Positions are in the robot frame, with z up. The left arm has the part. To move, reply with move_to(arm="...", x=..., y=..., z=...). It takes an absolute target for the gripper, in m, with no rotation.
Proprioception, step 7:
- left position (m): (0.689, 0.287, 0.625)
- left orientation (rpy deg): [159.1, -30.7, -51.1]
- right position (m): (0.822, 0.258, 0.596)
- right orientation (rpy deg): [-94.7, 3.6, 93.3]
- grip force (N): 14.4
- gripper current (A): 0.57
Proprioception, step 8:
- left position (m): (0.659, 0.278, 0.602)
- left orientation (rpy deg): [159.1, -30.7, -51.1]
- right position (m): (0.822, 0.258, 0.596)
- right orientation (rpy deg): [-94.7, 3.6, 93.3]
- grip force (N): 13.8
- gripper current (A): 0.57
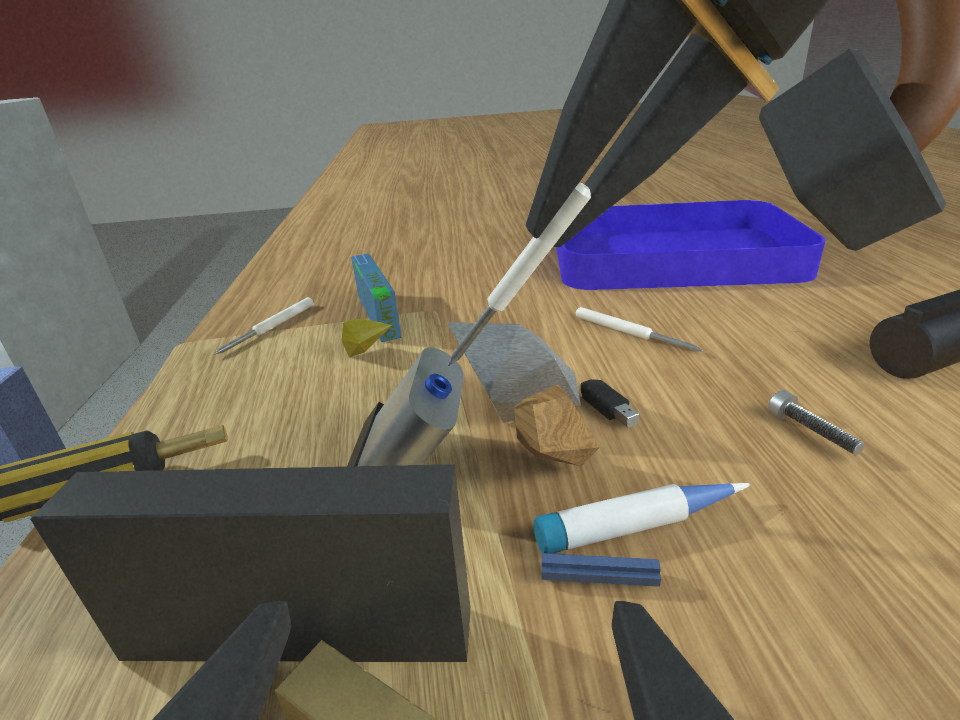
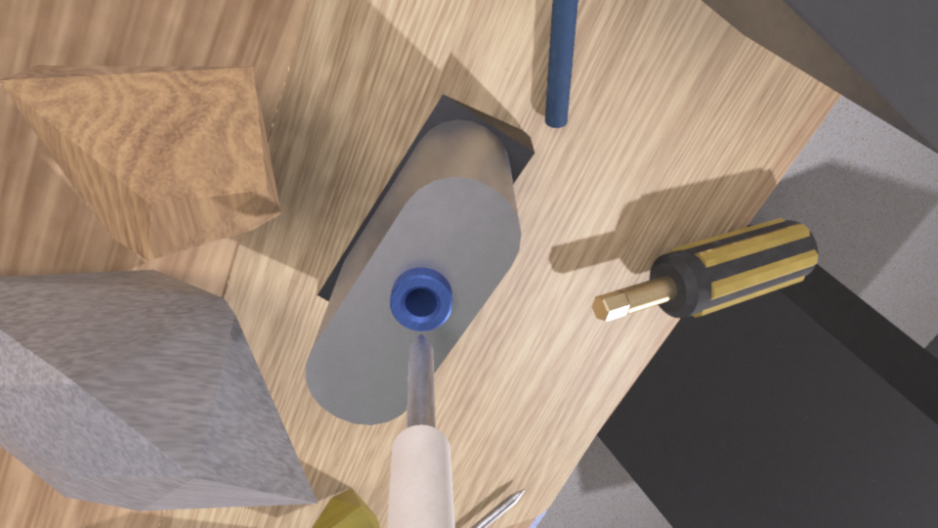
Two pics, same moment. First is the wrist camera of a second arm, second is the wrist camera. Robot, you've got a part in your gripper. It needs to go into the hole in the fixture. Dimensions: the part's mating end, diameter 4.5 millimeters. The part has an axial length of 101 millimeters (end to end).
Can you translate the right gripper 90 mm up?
move_to(arm="right", x=0.822, y=0.258, z=0.686)
